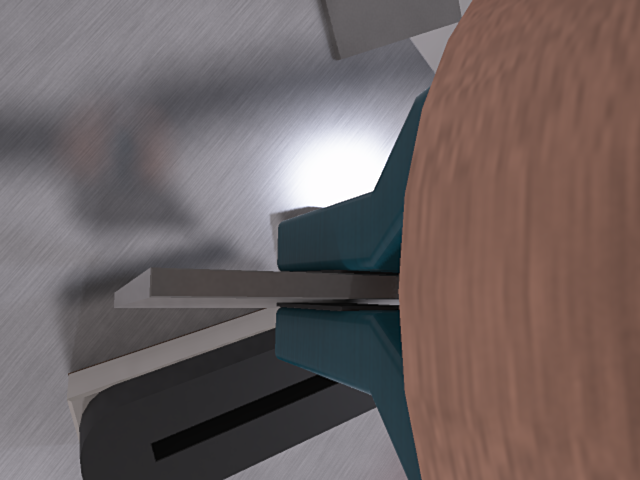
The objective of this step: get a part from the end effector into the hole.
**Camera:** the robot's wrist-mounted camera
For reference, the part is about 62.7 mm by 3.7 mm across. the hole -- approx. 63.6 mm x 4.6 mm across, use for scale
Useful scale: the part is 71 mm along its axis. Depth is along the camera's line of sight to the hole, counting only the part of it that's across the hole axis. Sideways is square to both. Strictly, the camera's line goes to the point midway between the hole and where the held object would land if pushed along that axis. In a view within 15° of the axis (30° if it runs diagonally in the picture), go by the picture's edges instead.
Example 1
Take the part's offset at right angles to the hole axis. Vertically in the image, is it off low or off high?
High

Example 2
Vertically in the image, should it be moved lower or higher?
Lower

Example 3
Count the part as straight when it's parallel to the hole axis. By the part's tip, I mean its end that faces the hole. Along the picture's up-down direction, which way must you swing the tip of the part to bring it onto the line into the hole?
Upward

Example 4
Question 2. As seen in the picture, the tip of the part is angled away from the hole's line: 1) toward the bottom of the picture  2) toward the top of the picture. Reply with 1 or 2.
1

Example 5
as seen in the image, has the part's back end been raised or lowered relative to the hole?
it's been raised.

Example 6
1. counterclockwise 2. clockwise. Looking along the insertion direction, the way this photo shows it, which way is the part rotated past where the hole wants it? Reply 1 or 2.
2

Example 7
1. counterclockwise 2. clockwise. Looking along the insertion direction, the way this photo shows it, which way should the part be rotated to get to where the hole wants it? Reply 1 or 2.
1

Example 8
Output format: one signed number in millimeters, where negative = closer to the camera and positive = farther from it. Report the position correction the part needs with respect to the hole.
19.2

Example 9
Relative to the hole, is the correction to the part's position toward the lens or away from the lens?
Away from the lens
